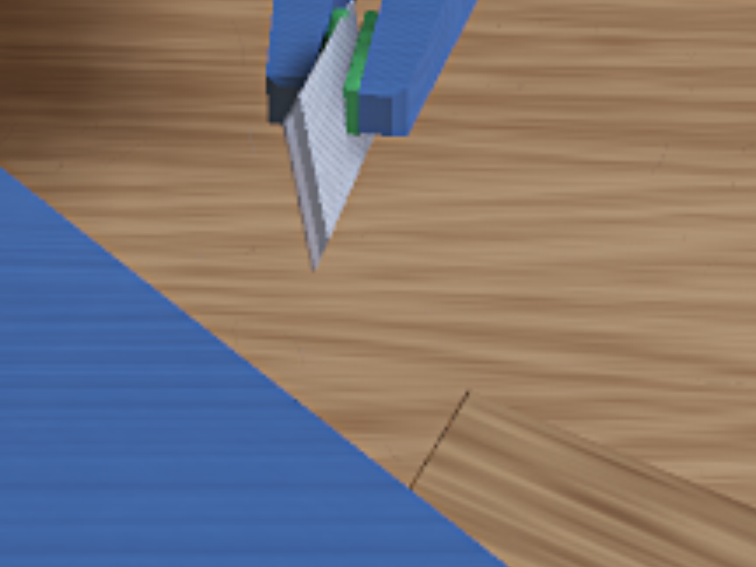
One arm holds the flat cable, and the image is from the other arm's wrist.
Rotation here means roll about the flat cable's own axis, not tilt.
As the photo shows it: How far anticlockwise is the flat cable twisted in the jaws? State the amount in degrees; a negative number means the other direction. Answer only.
13
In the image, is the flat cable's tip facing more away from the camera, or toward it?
Toward
